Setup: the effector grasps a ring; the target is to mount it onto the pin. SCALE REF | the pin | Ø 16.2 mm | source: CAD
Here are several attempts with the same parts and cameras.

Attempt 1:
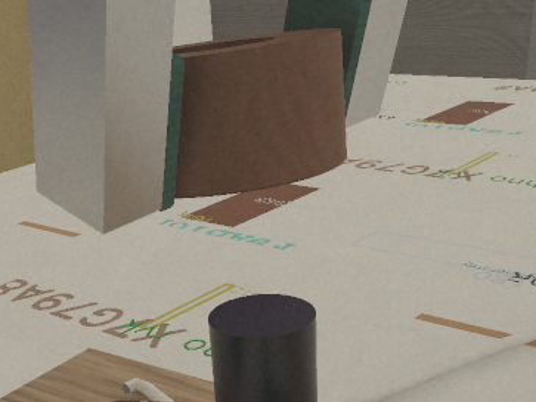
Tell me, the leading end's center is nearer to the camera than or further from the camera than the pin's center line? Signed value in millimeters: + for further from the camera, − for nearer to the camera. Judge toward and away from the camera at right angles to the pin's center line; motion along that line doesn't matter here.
6.9
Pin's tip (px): (261, 314)
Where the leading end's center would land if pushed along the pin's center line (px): (237, 298)

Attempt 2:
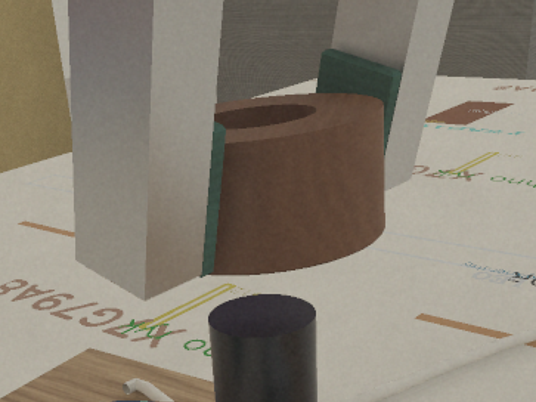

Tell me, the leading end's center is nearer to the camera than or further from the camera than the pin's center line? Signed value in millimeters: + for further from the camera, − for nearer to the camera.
1.8
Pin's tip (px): (261, 314)
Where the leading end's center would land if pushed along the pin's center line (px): (268, 309)

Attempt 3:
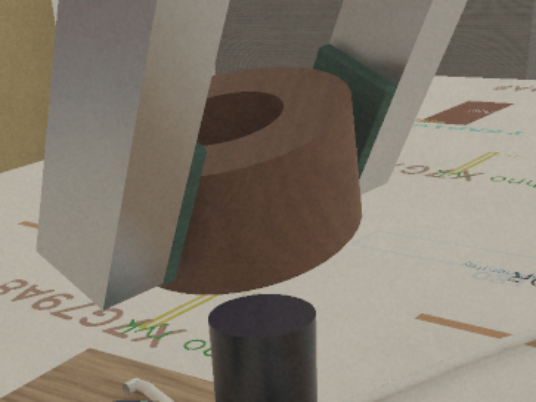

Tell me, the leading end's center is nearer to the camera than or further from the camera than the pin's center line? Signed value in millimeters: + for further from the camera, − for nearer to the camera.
1.7
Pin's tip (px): (261, 314)
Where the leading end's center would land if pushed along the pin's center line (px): (248, 311)

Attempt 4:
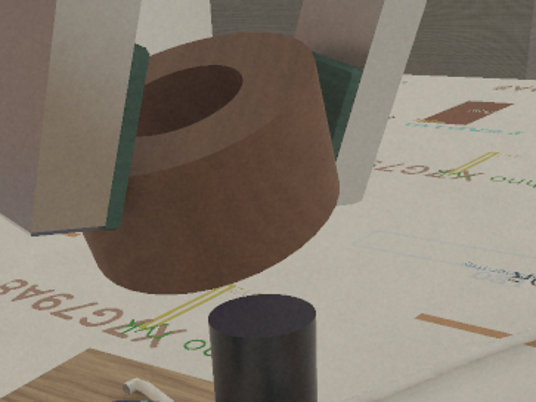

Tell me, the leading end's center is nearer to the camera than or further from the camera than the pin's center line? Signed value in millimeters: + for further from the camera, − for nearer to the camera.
-5.3
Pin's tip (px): (261, 314)
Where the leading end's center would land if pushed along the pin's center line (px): (223, 332)

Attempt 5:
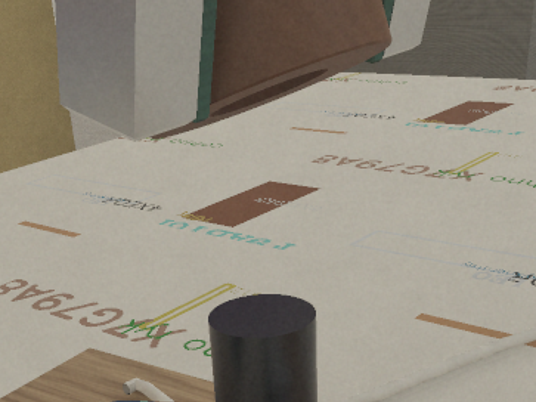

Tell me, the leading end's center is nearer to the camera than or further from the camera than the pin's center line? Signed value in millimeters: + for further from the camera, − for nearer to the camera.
3.3
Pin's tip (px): (261, 314)
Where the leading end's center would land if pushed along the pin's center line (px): (277, 305)

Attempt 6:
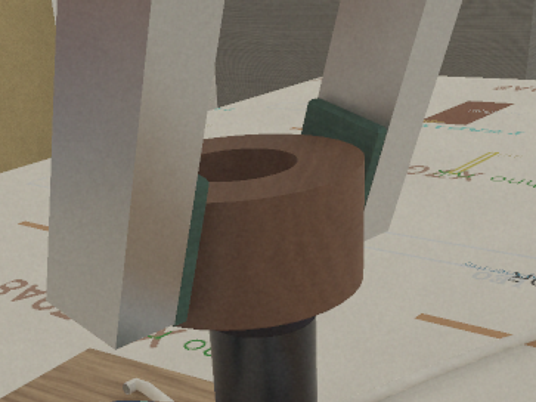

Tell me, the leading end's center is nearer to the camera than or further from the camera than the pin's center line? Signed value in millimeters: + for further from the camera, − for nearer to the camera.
-2.7
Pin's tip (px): (261, 314)
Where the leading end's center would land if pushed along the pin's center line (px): (245, 323)

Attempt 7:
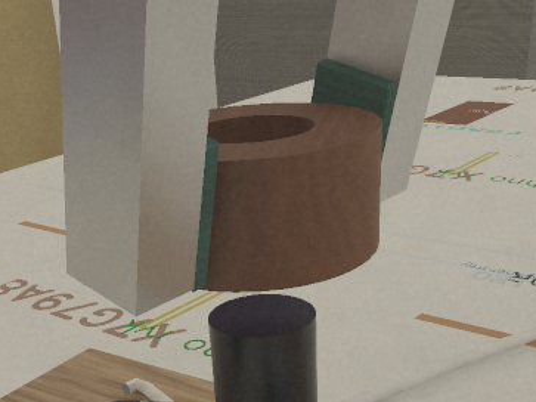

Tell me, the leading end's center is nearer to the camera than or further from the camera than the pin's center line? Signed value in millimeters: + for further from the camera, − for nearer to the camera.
0.0
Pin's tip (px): (261, 314)
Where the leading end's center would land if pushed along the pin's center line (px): (261, 314)

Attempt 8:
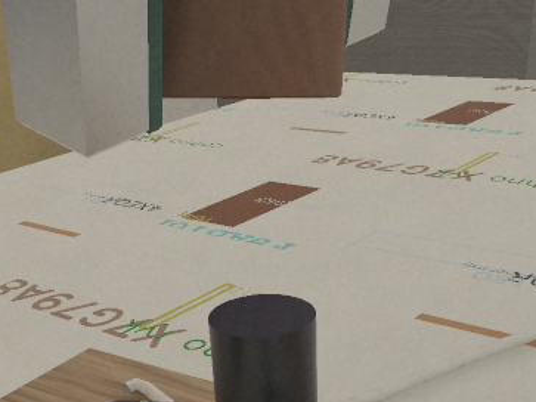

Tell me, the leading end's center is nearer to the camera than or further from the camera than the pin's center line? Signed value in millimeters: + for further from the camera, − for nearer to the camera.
4.5
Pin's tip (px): (261, 314)
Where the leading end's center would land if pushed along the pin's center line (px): (230, 305)
